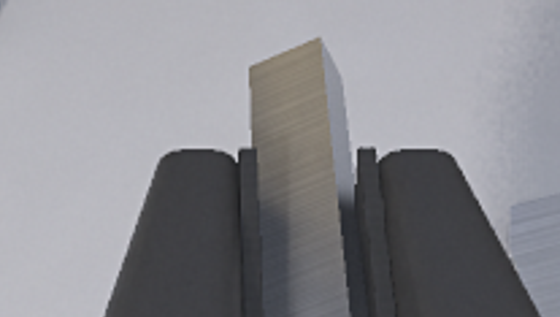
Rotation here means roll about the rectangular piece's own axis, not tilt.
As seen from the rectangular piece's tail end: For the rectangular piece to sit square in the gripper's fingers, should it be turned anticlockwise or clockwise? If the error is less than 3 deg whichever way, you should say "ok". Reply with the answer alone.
Clockwise

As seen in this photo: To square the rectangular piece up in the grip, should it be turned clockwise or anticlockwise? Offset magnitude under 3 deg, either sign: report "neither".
Clockwise

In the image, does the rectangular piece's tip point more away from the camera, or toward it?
Away

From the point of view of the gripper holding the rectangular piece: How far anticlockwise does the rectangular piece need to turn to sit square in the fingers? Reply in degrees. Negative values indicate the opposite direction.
-26

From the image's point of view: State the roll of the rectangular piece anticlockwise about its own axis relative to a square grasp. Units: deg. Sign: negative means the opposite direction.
+26
